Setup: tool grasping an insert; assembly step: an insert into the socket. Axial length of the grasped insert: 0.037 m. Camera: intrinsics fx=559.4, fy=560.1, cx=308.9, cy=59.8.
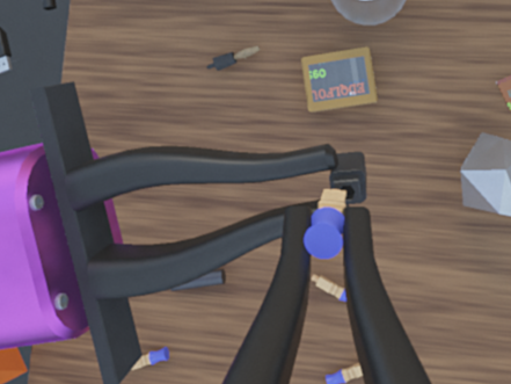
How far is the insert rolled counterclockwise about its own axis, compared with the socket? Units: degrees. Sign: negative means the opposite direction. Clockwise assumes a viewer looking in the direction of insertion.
-10
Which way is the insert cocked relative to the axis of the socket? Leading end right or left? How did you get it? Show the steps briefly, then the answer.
Leading end at (335, 195)
30 mm back along its center line: (326, 230)
If it were straight, that would be at (329, 230)
The difference has a component of 3.2 px left
At about 3.9 px/mm, that's 3.2 / 3.9 = 0.8 mm
Its back end leans asin(0.8 / 30) = 2° that way, so its leading end points right
=> Right
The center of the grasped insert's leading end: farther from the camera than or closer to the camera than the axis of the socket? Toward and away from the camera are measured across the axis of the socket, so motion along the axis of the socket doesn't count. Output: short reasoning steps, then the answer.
Leading end at (335, 195), socket at (347, 192)
Gap along the axis ≈ 0.2 mm
Pushed straight in, it lands at (335, 194)
Its miss has a component of 4.1 px farther from the camera
Scale that way ≈ 3.16 px/mm
Offset = 4.1 / 3.16 = 1.3 mm
=> Farther
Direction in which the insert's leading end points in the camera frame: [0.13, -0.07, 0.99]
